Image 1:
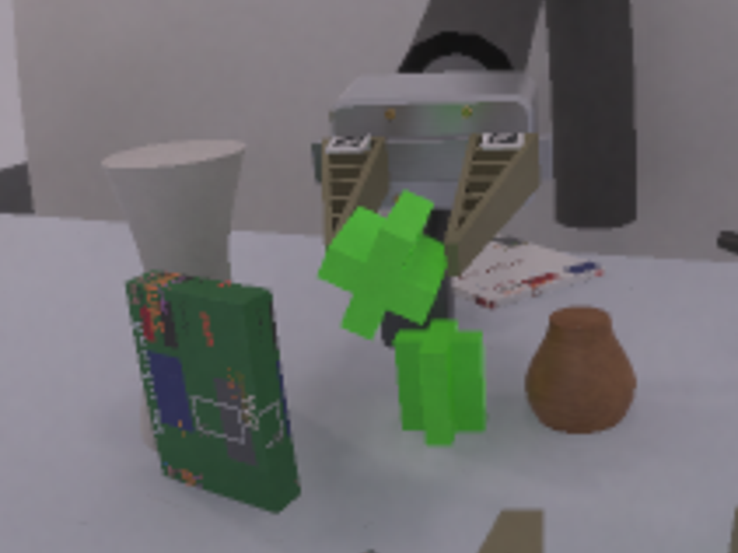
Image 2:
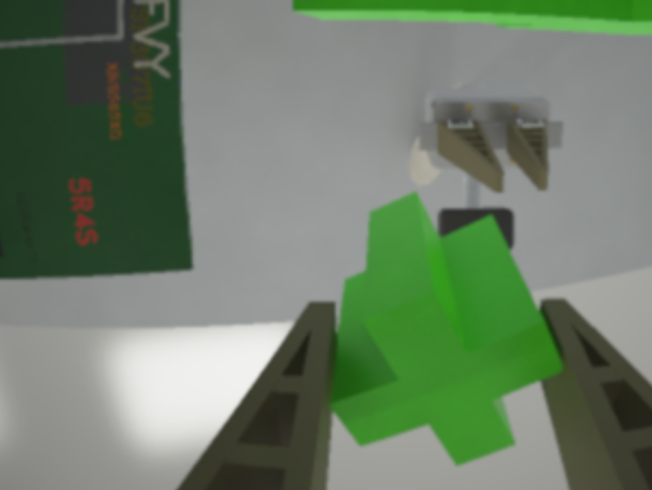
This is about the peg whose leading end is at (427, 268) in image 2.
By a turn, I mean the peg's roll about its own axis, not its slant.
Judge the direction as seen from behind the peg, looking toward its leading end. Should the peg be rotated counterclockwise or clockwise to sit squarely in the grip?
Clockwise
